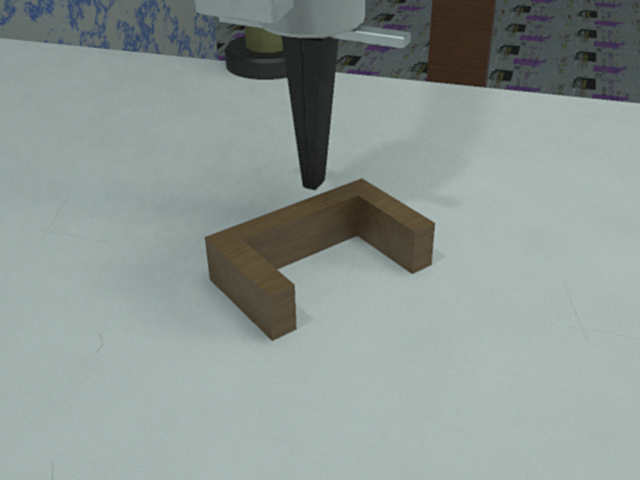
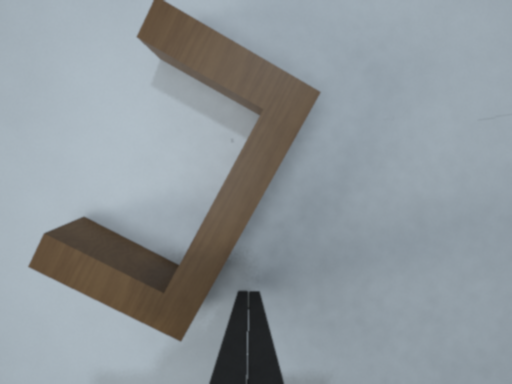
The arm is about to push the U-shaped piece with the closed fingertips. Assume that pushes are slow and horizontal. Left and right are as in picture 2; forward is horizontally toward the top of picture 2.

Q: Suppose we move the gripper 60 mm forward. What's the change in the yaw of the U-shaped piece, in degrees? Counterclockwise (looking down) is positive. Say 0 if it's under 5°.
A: 11

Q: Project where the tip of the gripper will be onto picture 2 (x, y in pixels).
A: [248, 168]

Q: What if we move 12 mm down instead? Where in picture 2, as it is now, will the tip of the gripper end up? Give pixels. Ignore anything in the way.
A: [248, 292]
